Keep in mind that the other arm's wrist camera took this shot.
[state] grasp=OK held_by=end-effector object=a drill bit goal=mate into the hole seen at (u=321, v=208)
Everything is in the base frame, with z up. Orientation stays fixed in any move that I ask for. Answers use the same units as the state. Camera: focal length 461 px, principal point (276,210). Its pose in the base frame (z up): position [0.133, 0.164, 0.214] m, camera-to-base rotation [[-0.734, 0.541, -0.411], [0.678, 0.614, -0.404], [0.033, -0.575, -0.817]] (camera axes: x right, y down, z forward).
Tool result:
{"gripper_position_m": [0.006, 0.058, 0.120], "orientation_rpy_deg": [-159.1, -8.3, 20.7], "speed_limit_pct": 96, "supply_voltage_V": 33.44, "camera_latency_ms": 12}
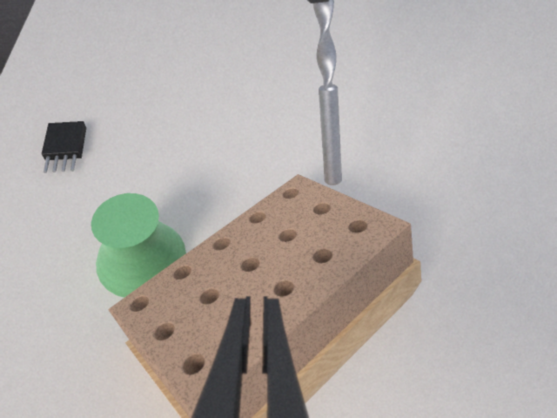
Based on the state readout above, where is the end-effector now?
[0.006, 0.058, 0.120]
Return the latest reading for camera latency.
12 ms
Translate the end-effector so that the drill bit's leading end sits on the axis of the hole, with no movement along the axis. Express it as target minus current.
[0.005, -0.006, -0.002]
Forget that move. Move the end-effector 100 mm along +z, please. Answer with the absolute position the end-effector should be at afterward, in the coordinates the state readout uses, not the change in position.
[0.006, 0.058, 0.220]
